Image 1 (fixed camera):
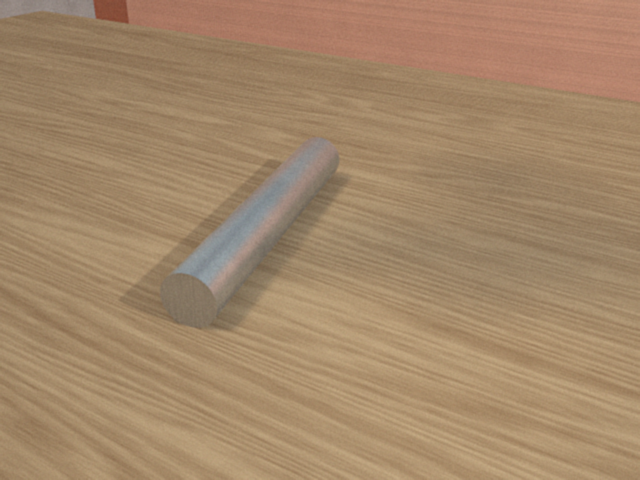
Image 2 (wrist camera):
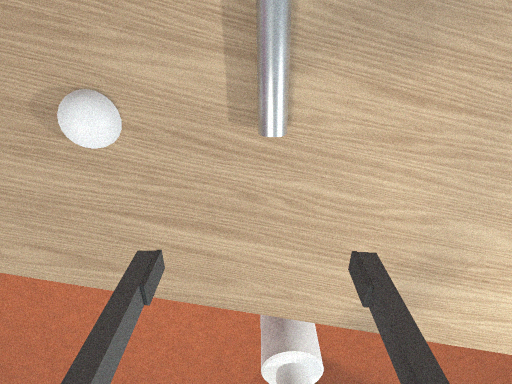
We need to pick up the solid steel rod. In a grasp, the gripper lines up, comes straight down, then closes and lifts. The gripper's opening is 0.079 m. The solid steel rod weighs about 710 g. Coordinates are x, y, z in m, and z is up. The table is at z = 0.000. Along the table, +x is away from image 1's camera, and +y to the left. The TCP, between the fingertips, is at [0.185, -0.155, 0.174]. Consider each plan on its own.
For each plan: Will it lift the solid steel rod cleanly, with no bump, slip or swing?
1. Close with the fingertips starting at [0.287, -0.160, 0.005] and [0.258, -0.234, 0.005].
Yes
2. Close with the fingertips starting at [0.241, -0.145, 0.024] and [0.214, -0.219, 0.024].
No
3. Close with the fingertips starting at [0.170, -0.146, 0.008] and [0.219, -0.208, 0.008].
No
